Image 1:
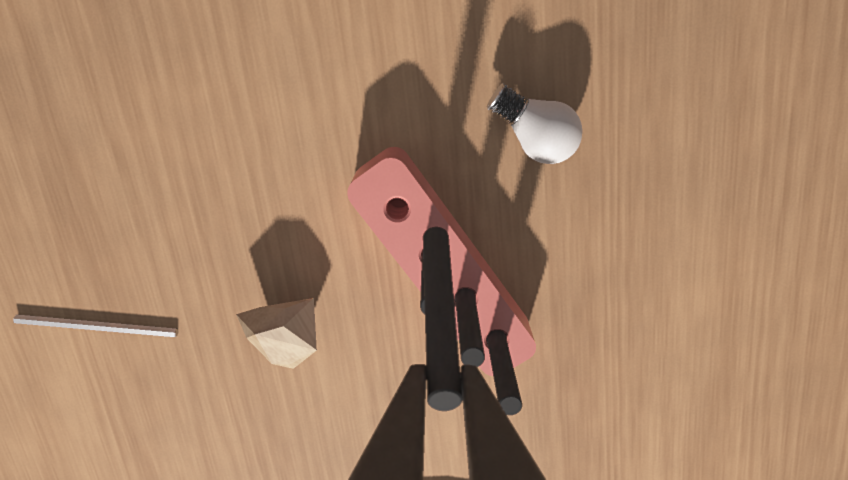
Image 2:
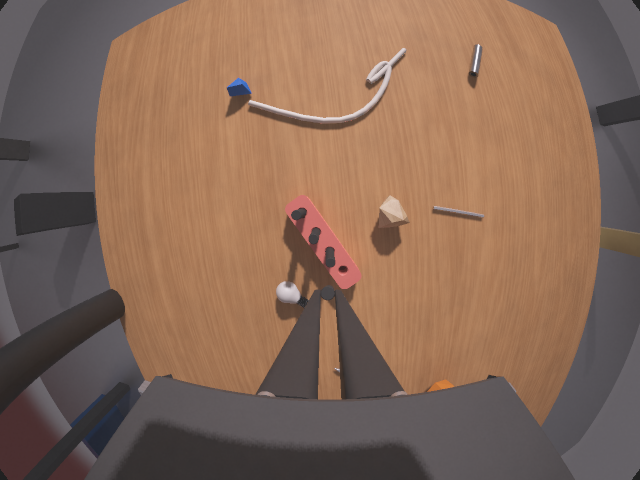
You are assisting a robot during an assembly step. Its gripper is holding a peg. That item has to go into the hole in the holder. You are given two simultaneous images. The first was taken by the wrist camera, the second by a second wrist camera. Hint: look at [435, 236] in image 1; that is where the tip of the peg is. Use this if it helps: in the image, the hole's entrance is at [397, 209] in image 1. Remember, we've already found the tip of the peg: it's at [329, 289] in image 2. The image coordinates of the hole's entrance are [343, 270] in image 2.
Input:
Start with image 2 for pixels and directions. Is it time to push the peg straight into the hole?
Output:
Not yet. Tilt the peg's tail end 18 degrees away from the camera, pivoting on its tip. Move the peg 15.3 mm right and 2.6 mm toward the camera. Then guide it straight in.
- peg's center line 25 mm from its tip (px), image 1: [438, 289]
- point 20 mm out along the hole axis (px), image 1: [394, 225]
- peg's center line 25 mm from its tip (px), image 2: [328, 291]
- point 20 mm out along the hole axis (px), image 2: [344, 276]
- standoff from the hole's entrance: 45.2 mm
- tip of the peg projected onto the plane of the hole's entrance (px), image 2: [328, 274]
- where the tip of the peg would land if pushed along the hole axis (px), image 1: [434, 197]
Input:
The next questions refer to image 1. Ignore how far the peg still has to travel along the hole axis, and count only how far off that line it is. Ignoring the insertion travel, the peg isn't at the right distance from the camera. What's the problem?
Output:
It's too close to the camera.
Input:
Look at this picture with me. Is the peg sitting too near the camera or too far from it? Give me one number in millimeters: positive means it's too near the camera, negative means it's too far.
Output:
+5.9 mm
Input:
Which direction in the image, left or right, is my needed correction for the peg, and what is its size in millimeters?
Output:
Left, 14.3 mm
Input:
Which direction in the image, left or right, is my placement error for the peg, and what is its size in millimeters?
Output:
Right, 14.3 mm
